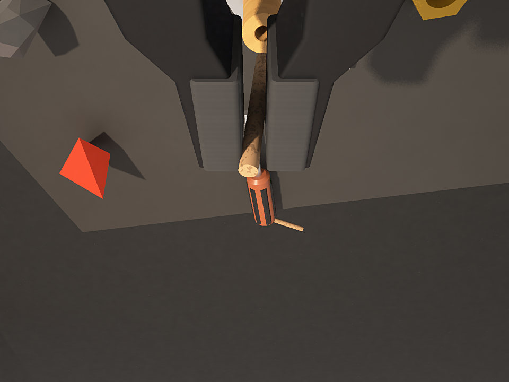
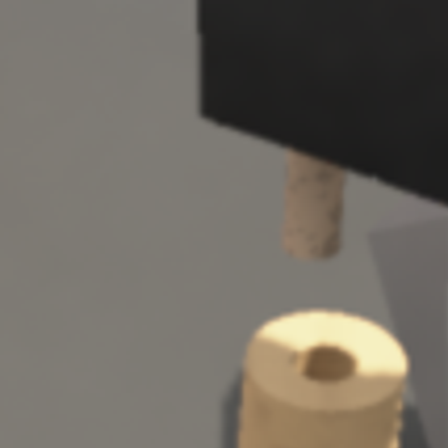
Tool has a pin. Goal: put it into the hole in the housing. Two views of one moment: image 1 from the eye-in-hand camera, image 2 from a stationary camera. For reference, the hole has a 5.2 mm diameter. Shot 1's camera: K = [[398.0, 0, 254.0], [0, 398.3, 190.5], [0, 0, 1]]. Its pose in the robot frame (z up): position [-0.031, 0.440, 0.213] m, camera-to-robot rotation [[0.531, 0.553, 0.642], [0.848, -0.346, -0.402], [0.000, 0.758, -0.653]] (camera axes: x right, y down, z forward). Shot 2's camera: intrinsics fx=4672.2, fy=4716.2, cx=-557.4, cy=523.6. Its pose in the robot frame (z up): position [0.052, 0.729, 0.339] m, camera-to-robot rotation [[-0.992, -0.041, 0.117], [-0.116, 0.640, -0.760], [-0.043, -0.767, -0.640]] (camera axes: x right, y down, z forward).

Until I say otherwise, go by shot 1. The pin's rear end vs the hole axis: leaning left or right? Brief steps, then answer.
Tip at (263, 59)
30 mm back along its center line: (254, 129)
If it were straight, that would be at (265, 122)
The difference has a component of 12.0 px left
At about 3.86 px/mm, that's 12.0 / 3.86 = 3.1 mm
Its rear end leans asin(3.1 / 30) = 6° that way, so its tip points right
Answer: Left
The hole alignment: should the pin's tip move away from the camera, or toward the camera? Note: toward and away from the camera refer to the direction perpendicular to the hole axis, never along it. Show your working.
Shot 1: tip at (263, 59), hole at (263, 34)
Shot 2: tip at (311, 246), hole at (325, 361)
Let g be the gap along the axis, d the offset away from shot 1's camera, and s the offset to the right in shot 1
s ≈ 0.0 mm
In shot 1 it looks 7.2 mm out along the axis: 0.47 g + 0.88 d = 7.2
In shot 2 it looks 9.4 mm out along the axis: 0.79 g + 0.25 d - 0.55 s = 9.4
Solving: g = 11.2 mm, d = 2.2 mm
Answer: Toward
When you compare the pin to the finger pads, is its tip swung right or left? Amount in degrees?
Right, 6 deg
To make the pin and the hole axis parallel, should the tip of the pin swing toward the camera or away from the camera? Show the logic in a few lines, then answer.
Tip at (263, 59)
30 mm back along its center line: (254, 129)
If it were straight, that would be at (265, 122)
The difference has a component of 7.4 px away from the camera
At about 2.99 px/mm, that's 7.4 / 2.99 = 2.5 mm
Its rear end leans asin(2.5 / 30) = 5° that way, so its tip points toward the camera
Answer: Away
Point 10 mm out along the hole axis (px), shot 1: (263, 50)
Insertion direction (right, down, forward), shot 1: [0.00, -0.76, 0.65]
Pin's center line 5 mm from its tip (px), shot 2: (314, 193)
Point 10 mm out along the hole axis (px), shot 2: (334, 266)
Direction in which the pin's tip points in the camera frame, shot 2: [0.05, 0.85, 0.53]
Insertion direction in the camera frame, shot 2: [0.04, 0.77, 0.64]
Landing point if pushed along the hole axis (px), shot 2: (301, 352)
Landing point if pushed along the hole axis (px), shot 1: (263, 40)
